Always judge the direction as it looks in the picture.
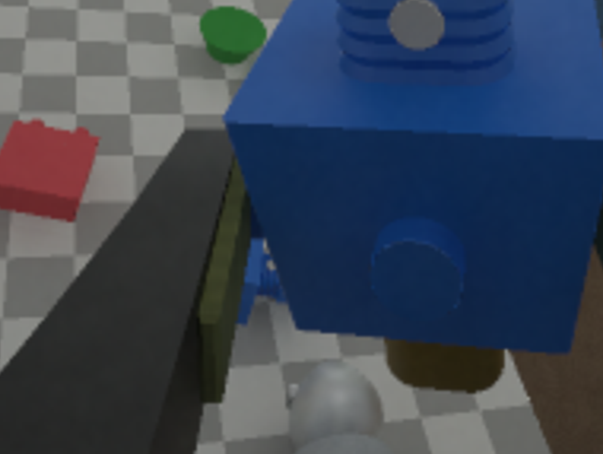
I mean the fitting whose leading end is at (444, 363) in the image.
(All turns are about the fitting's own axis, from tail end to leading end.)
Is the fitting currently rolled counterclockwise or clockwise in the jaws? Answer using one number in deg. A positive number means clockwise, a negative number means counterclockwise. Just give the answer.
+11
